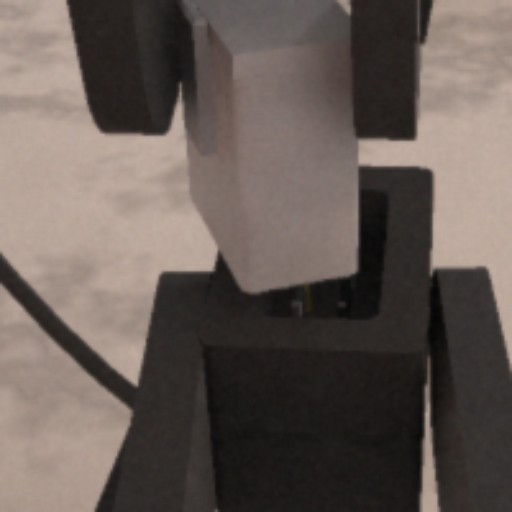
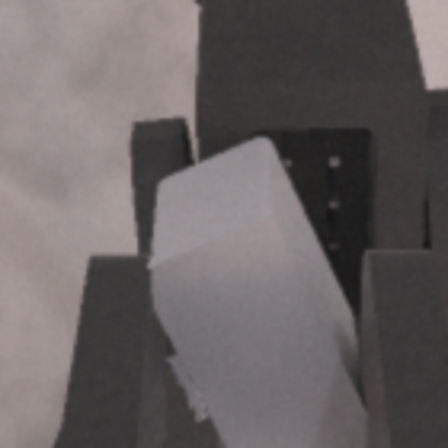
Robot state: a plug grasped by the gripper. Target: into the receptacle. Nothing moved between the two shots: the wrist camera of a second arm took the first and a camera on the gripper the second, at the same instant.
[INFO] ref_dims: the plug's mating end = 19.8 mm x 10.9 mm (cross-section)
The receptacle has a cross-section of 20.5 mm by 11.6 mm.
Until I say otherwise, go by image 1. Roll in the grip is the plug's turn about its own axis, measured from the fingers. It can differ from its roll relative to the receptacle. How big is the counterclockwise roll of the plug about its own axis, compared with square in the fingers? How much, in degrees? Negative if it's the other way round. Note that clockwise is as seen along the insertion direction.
24
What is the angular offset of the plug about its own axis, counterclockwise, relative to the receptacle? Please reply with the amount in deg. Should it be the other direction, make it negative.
24
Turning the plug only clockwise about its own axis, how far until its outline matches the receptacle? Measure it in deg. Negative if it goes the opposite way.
24
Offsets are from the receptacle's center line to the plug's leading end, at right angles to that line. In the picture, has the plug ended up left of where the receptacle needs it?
Yes
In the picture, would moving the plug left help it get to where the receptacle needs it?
No
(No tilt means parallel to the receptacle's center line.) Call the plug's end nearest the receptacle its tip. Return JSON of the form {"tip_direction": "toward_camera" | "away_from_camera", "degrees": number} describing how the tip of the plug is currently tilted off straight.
{"tip_direction": "toward_camera", "degrees": 6}
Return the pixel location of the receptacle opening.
[324, 250]
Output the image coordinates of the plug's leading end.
[270, 233]
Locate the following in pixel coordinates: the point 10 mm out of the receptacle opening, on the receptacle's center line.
[321, 160]
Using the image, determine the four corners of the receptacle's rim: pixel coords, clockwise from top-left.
[275, 187], [390, 190], [379, 320], [250, 316]
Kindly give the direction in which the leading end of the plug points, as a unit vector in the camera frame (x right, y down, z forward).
[0.01, 0.80, 0.60]
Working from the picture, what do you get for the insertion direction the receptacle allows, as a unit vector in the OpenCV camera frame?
[0.03, 0.73, 0.68]
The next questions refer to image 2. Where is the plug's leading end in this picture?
[256, 253]
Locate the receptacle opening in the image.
[311, 233]
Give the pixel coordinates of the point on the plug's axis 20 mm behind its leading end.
[260, 345]
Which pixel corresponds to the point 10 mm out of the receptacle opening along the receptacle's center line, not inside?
[315, 286]
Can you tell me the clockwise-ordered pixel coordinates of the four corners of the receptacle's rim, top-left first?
[245, 130], [377, 127], [373, 331], [249, 333]
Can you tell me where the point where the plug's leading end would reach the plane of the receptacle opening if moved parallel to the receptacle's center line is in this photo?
[256, 242]
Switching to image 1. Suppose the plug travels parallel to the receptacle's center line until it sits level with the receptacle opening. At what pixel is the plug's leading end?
[271, 253]
